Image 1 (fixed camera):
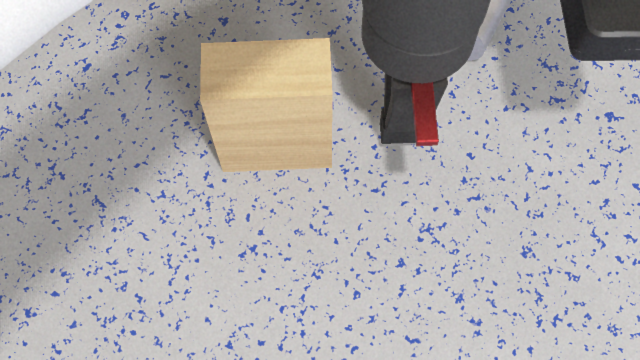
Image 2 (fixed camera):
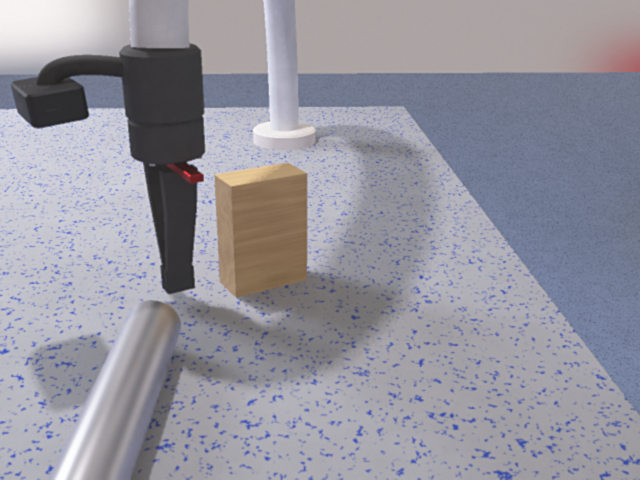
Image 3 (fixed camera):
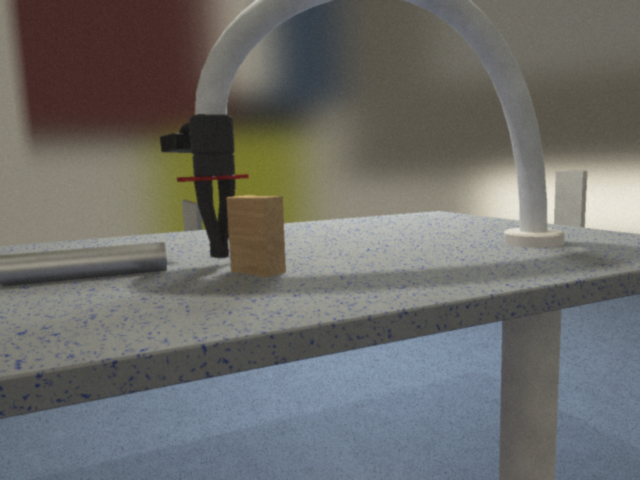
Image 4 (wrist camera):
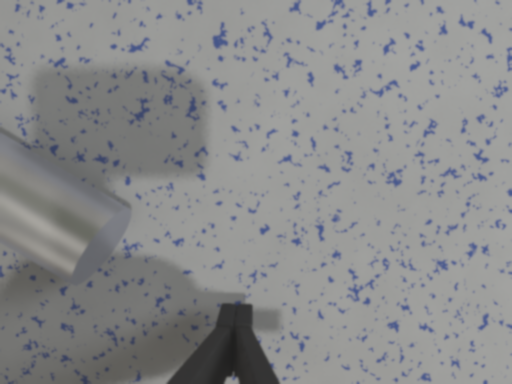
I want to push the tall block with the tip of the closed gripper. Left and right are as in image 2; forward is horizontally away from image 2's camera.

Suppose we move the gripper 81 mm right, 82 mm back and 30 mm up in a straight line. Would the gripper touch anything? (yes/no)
no
